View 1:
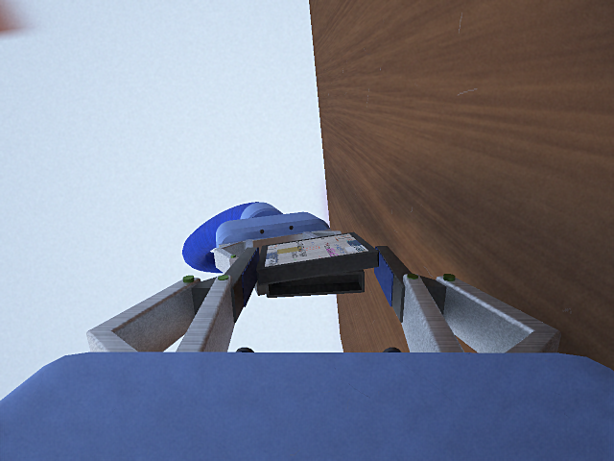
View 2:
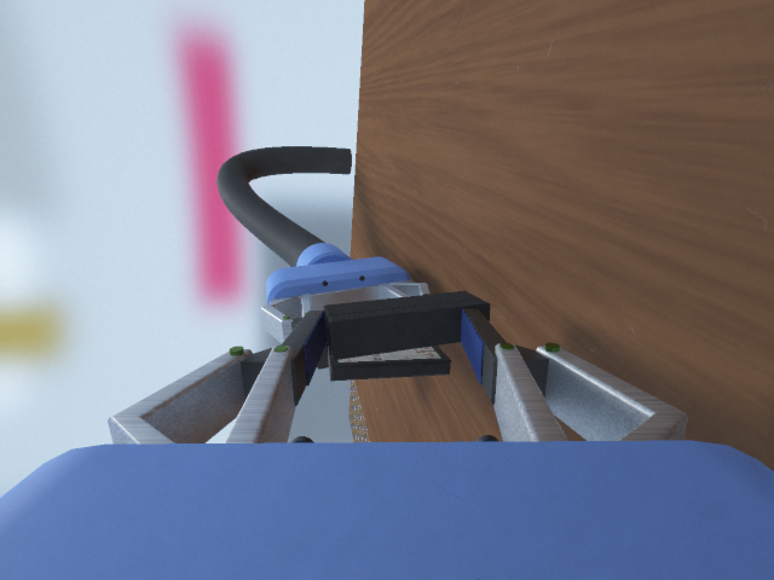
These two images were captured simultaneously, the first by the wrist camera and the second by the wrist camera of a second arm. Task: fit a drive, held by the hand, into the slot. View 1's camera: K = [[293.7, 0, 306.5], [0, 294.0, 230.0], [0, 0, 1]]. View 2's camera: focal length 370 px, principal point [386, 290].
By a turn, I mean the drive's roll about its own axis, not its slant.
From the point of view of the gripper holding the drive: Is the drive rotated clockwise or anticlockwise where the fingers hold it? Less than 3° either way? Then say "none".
anticlockwise
